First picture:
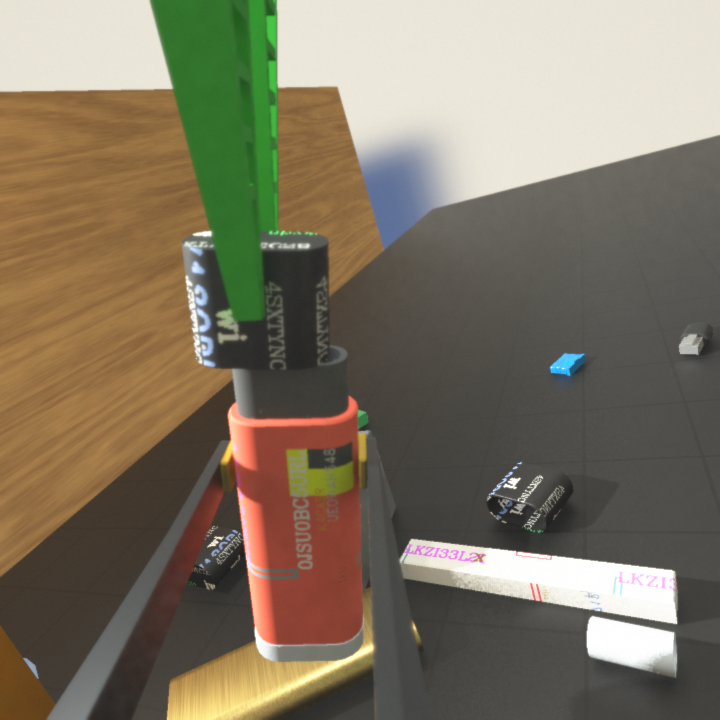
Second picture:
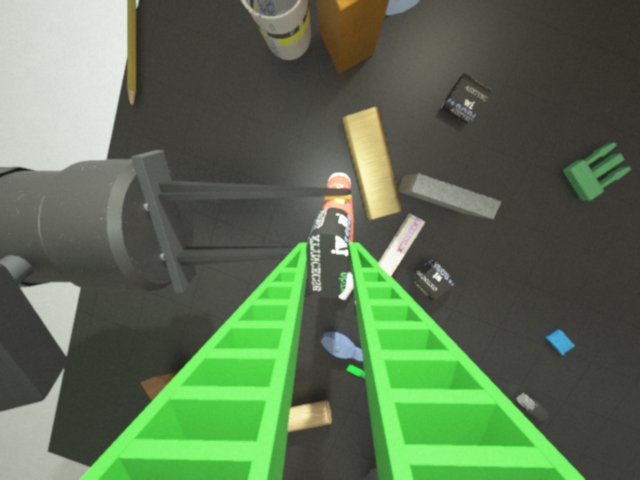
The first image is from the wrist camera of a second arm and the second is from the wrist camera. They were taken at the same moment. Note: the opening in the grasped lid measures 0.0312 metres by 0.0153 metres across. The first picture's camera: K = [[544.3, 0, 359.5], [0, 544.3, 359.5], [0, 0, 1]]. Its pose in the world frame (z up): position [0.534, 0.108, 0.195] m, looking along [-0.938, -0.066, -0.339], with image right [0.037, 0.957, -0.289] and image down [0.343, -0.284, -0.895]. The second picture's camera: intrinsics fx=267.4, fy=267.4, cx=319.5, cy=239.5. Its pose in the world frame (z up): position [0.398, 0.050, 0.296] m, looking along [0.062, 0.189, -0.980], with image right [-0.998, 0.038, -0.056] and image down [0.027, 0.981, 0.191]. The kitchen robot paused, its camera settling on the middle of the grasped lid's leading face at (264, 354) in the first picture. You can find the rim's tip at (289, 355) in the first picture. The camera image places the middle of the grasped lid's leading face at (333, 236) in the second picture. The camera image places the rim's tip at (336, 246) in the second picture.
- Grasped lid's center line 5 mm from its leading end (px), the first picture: (262, 336)
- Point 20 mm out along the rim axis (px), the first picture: (284, 280)
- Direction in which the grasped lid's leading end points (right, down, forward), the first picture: [-0.02, 0.90, 0.44]
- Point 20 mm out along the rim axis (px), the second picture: (335, 265)
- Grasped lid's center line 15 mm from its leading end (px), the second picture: (330, 250)
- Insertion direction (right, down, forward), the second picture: [0.08, -0.45, 0.89]
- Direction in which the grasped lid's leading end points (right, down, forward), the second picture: [0.15, -0.48, 0.87]
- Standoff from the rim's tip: 1.1 mm
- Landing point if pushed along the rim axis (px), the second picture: (333, 235)
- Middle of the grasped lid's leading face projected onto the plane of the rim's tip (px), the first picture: (264, 358)
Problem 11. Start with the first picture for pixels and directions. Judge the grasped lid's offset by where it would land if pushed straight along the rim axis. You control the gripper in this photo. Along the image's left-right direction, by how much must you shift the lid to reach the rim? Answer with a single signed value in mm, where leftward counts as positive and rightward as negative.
-6.5 mm
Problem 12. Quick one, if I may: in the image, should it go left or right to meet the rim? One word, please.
right
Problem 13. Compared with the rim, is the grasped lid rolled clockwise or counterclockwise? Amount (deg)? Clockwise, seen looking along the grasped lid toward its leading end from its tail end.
0°
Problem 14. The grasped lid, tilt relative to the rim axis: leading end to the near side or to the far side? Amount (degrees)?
4° to the far side
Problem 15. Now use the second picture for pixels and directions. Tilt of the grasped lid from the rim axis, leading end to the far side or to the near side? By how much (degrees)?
2° to the near side
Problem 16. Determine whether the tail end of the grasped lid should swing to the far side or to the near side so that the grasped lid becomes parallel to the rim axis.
Near side
